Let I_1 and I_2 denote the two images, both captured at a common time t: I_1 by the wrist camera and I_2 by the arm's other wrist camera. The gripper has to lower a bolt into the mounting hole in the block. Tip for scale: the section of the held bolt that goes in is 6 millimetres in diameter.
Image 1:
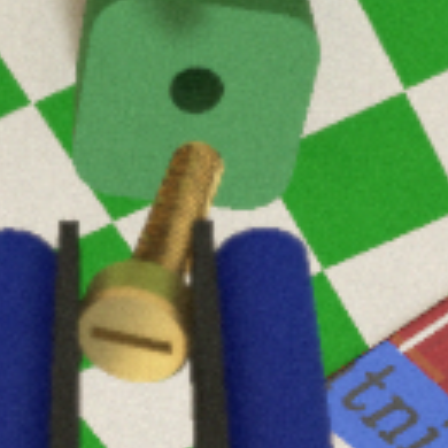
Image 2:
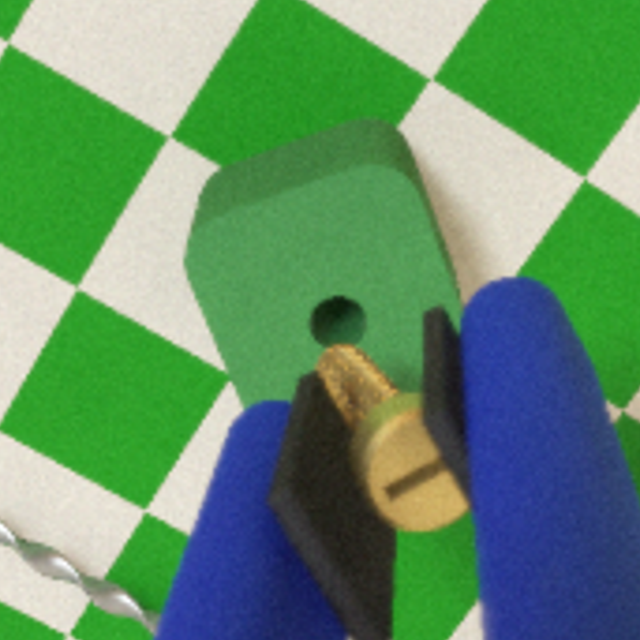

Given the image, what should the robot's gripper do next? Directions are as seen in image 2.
Swing the bolt's back end 13° to the left and 6° further from the camera, pivoting on its leading end. Then guide it straight in.
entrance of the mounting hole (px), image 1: (196, 90)
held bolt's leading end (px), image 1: (197, 163)
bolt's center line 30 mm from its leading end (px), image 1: (134, 331)
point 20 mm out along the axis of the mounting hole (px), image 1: (204, 187)
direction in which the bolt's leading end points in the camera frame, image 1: [0.23, -0.46, 0.85]
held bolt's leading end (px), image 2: (342, 370)
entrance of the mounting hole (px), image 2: (338, 323)
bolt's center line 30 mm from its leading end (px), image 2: (422, 467)
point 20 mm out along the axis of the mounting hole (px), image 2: (339, 394)
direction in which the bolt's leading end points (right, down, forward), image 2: [-0.32, -0.37, 0.87]
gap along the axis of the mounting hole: 15.0 mm
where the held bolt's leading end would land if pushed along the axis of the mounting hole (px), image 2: (340, 319)
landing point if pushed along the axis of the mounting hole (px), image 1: (192, 92)
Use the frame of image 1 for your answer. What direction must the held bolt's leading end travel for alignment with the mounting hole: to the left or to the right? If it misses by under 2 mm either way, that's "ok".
ok
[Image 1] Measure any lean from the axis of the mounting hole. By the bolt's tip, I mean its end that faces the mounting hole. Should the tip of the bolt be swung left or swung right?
It should be swung left.
